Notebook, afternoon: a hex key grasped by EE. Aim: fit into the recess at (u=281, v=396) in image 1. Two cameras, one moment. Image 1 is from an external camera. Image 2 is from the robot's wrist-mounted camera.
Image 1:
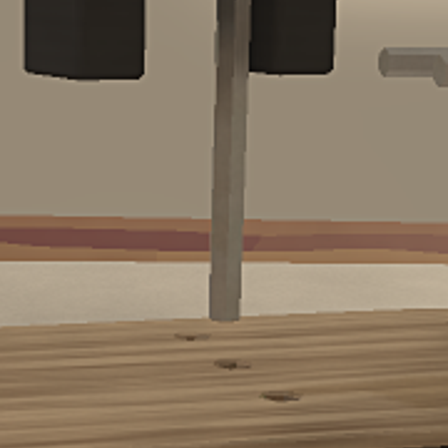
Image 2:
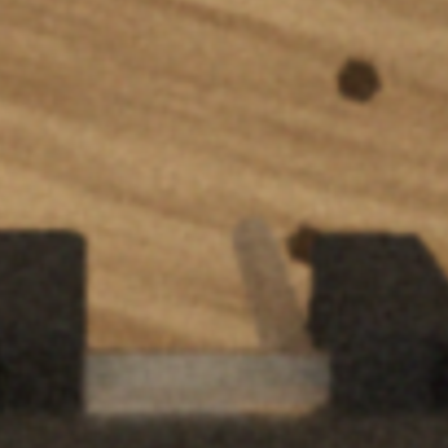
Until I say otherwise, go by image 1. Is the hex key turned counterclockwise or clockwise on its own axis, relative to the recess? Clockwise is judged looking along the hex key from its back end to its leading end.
Counterclockwise
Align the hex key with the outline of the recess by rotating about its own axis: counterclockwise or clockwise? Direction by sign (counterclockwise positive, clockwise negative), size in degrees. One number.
-14.9
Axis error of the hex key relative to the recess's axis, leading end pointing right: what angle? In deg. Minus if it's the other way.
0.0
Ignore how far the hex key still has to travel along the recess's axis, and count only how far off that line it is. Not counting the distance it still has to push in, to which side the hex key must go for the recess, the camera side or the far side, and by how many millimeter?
To the far side, 0.9 mm.
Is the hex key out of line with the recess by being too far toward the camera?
Yes
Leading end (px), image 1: (224, 319)
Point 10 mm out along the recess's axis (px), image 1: (284, 317)
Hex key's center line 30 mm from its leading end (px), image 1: (231, 73)
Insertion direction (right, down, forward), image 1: [-0.02, 0.97, 0.24]
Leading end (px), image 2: (252, 236)
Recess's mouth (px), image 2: (308, 248)
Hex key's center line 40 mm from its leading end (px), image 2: (291, 360)
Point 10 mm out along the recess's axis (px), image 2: (318, 273)
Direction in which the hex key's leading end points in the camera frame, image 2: [-0.03, -0.27, 0.96]
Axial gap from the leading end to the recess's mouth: 9.7 mm
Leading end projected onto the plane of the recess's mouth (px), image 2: (245, 213)
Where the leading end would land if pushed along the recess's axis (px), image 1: (221, 395)
